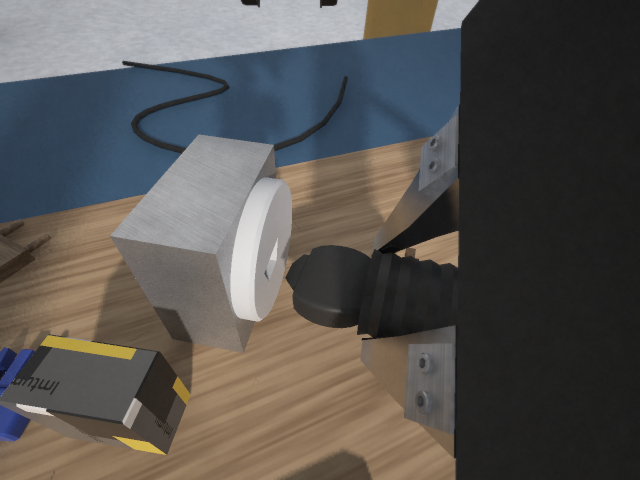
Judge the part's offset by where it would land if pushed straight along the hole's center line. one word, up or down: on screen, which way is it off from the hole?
down
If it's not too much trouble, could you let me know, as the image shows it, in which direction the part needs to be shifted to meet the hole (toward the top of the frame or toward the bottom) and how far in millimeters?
Toward the top of the frame, 3.5 mm
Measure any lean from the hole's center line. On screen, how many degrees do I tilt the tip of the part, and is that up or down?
2.2°, down
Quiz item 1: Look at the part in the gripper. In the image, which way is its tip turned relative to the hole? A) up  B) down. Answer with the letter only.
A
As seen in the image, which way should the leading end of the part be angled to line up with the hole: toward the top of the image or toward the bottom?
bottom
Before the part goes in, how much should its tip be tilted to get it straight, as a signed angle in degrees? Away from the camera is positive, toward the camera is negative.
-7.3°
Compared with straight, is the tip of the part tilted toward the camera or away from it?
The tip is tilted 7.3° away from the camera.
